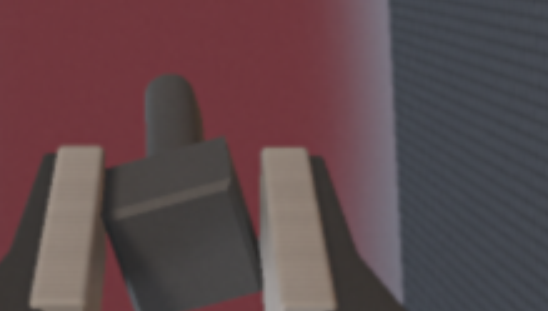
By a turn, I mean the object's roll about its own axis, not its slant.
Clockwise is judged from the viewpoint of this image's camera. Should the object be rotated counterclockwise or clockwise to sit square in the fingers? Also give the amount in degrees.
clockwise, 16°

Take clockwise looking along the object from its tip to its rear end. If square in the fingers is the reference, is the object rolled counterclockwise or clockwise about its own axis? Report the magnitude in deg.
clockwise, 16°
